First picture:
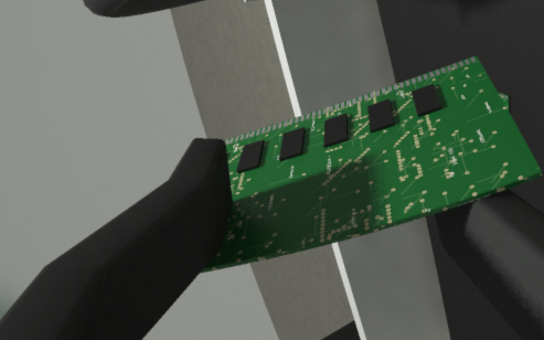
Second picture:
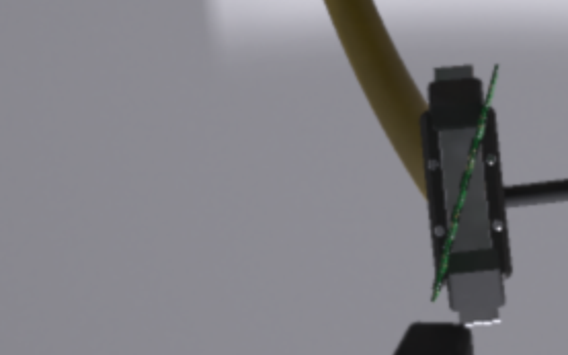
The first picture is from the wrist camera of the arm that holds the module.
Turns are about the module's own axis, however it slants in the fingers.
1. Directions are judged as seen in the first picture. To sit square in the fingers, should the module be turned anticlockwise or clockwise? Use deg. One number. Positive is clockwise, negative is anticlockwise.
21.2

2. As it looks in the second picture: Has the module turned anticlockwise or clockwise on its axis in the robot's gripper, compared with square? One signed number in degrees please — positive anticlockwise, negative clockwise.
-21.2

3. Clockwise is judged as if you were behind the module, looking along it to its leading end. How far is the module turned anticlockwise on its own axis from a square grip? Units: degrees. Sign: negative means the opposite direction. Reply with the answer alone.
21.2

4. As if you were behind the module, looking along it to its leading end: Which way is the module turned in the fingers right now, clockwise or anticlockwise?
anticlockwise
